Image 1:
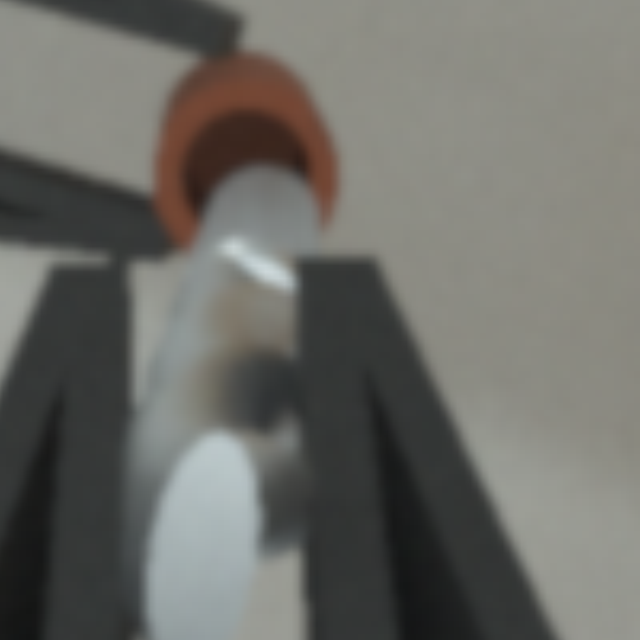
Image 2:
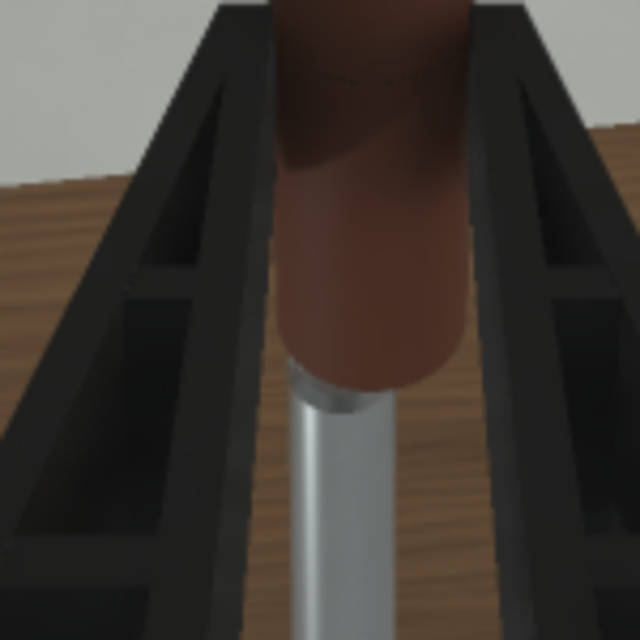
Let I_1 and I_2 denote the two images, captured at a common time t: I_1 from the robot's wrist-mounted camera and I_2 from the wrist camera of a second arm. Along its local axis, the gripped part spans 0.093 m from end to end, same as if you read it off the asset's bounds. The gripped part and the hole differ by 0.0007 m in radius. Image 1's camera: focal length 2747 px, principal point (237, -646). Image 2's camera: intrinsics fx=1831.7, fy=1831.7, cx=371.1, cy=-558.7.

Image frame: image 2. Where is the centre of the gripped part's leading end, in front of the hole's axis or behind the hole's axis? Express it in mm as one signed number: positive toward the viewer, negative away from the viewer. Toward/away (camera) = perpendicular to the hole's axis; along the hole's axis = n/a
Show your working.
Leading end at (341, 359), hole at (371, 309)
Gap along the axis ≈ 6.4 mm
Pushed straight in, it lands at (340, 288)
Its miss has a component of 20.6 px away from the viewer
Scale that way ≈ 12.35 px/mm
Offset = 20.6 / 12.35 = 1.7 mm
Answer: -1.7
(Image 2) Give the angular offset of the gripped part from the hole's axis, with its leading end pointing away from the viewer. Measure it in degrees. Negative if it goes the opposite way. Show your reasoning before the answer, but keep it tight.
Leading end at (341, 359)
20 mm back along its center line: (343, 575)
If it were straight, that would be at (343, 564)
The difference has a component of 11.5 px toward the viewer
At about 13.27 px/mm, that's 11.5 / 13.27 = 0.9 mm
Its back end leans asin(0.9 / 20) = 3° that way, so its leading end points away from the viewer
Answer: +3
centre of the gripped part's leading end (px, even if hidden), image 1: (263, 225)
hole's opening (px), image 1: (246, 176)
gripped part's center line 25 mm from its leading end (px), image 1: (254, 275)
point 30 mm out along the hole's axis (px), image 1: (254, 232)
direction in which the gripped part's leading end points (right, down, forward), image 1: [0.03, 0.20, 0.98]
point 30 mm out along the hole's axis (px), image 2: (371, 620)
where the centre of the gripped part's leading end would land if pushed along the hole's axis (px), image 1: (261, 213)
